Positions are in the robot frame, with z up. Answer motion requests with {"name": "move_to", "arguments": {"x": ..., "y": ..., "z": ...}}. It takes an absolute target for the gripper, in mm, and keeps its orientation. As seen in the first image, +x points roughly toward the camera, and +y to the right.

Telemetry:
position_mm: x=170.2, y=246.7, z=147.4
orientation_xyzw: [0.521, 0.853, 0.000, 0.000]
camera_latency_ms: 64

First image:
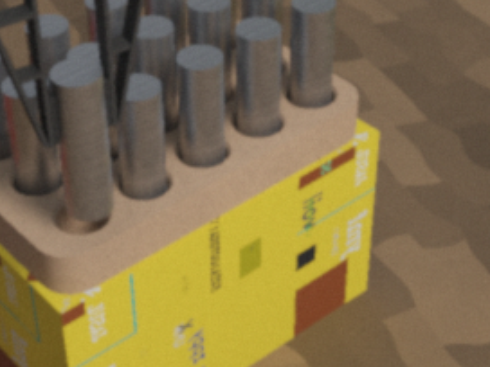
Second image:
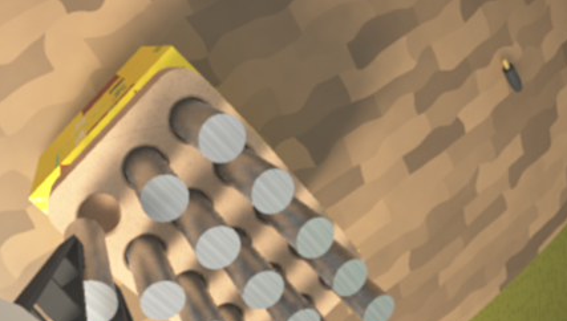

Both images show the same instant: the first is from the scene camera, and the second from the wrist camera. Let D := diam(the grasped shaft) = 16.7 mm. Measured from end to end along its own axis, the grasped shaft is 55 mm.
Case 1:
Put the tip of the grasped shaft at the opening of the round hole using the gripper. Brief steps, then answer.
Now at x=170.2, y=246.7, z=147.4
Move by x=-7.9, y=-4.1, z=-10.7
x: 170.2 - 7.9 = 162.3
y: 246.7 - 4.1 = 242.6
z: 147.4 - 10.7 = 136.7
Final answer: {"name": "move_to", "arguments": {"x": 162.3, "y": 242.6, "z": 136.7}}
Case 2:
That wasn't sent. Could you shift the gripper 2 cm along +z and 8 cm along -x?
{"name": "move_to", "arguments": {"x": 90.2, "y": 246.7, "z": 167.4}}
